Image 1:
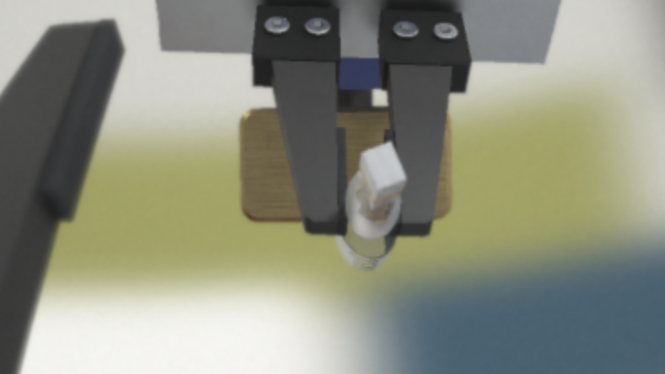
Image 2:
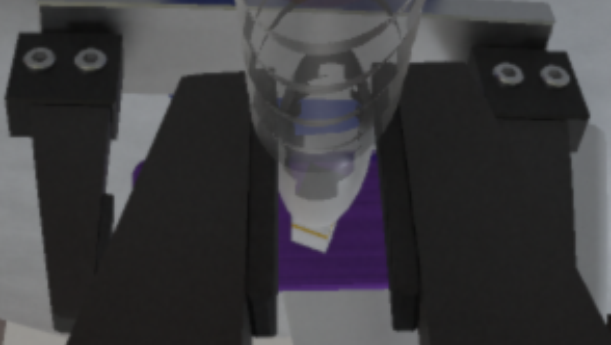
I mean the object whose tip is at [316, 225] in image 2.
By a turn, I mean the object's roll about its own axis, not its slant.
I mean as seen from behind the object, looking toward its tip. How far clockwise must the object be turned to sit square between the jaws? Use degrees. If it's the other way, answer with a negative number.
-23
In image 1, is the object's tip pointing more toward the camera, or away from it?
Toward
